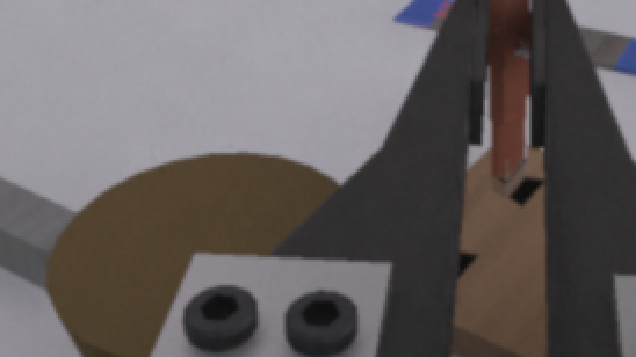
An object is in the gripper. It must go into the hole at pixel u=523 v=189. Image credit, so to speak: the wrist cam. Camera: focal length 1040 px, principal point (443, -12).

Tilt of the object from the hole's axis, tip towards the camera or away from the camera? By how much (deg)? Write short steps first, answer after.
If it were straight, the object would be seen about 53° from end-on
It's seen about 50° from end-on
Its rear end leans 53 - 50 = 3° towards the camera, so its tip points away from the camera
=> 3° away
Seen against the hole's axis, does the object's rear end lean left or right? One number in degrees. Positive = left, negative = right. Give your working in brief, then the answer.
Tip at (508, 185)
30 mm back along its center line: (509, 28)
If it were straight, that would be at (513, 24)
The difference has a component of 3.6 px left
At about 6.67 px/mm, that's 3.6 / 6.67 = 0.5 mm
Its rear end leans asin(0.5 / 30) = 1° that way, so its tip points right
=> 1
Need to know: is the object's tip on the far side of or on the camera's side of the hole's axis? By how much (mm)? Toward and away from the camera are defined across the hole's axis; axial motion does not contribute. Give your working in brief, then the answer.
Tip at (508, 185), hole at (523, 189)
Gap along the axis ≈ 7.5 mm
Pushed straight in, it lands at (506, 221)
Its miss has a component of 33.3 px towards the camera
Scale that way ≈ 3.7 px/mm
Offset = 33.3 / 3.7 = 9.0 mm
=> 9.0 mm to the camera's side
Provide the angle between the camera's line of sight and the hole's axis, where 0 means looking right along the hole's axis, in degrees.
53
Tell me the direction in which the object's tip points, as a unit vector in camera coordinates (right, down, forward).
[0.02, 0.88, 0.48]
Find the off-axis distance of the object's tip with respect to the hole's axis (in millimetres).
9.3
